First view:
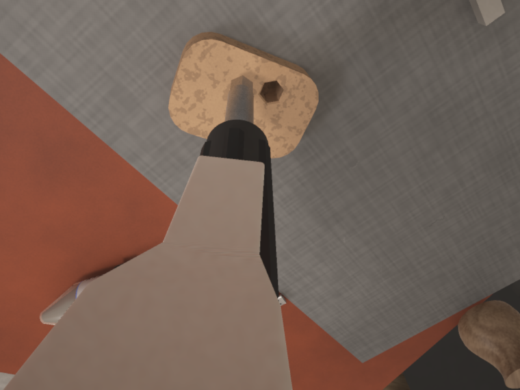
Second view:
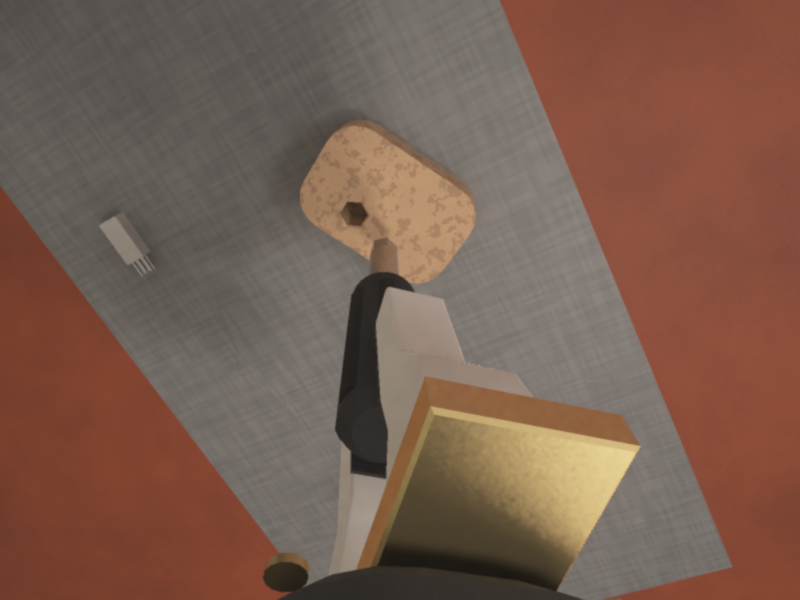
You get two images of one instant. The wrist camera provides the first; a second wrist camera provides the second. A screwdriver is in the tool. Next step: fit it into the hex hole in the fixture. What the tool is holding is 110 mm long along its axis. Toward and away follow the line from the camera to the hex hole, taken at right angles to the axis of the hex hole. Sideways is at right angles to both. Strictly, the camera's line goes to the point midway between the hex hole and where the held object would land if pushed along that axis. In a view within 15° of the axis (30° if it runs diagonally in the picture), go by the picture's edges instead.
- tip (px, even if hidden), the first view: (241, 86)
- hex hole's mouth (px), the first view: (272, 92)
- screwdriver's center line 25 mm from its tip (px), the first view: (239, 115)
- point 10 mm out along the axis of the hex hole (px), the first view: (275, 101)
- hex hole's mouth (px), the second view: (353, 214)
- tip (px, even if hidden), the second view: (383, 249)
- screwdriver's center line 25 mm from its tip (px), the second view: (383, 274)
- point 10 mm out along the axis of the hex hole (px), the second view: (348, 223)
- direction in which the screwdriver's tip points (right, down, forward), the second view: [-0.03, -0.40, 0.92]
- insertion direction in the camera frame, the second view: [0.10, -0.42, 0.90]
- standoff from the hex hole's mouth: 10.6 mm
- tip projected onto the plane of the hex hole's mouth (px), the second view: (387, 239)
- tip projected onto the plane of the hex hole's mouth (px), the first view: (239, 78)
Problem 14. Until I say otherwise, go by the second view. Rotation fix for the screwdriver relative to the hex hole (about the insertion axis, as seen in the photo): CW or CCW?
CW
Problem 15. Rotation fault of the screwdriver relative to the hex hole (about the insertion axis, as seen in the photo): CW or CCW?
CCW
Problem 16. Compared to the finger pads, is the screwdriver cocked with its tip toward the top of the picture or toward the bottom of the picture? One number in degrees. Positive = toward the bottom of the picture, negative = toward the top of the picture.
4
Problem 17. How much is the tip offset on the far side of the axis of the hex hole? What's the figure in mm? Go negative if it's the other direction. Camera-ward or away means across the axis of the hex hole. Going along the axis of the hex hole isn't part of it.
3.1
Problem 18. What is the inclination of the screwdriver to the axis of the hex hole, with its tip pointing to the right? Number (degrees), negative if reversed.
-6
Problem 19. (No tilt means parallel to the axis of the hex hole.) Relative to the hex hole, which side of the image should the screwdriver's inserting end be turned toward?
Right
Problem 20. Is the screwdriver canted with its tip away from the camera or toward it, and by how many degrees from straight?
Tip away from the camera, 5°
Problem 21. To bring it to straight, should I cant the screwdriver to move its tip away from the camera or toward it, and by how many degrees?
Tip toward the camera, 5°
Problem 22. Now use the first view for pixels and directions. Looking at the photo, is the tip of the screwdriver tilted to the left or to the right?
To the right.
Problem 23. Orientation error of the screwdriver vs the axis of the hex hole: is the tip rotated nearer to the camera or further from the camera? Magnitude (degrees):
0 degrees
